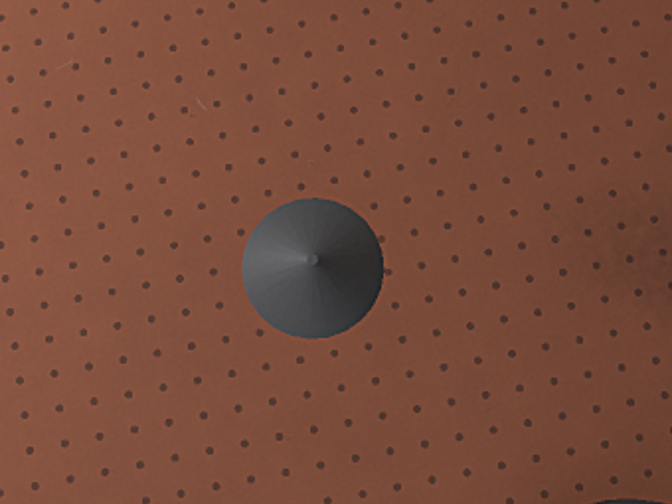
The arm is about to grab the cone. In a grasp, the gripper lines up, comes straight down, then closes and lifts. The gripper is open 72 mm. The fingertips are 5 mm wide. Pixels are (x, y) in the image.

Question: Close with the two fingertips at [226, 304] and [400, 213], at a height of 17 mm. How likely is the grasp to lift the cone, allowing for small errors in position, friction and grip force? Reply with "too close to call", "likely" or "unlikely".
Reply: unlikely
